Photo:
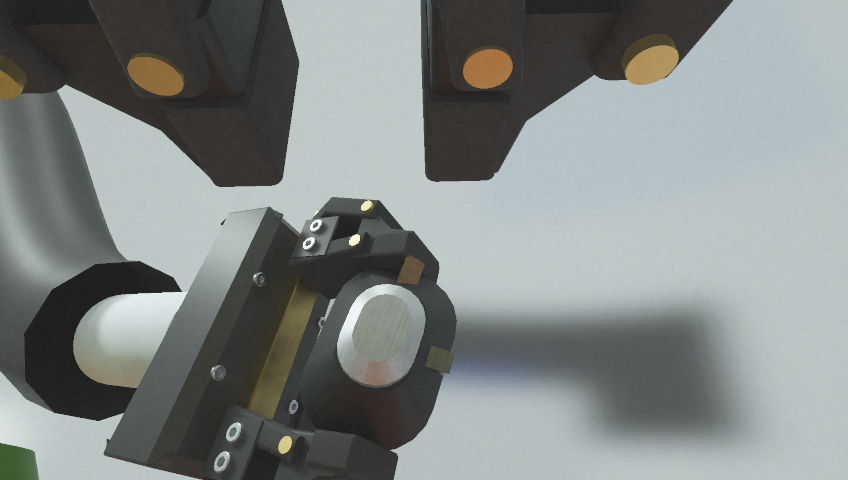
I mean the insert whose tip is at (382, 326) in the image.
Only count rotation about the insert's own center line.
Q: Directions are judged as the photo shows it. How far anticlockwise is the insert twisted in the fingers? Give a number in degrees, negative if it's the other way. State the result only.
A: -5.7
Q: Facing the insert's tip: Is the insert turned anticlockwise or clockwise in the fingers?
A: Clockwise
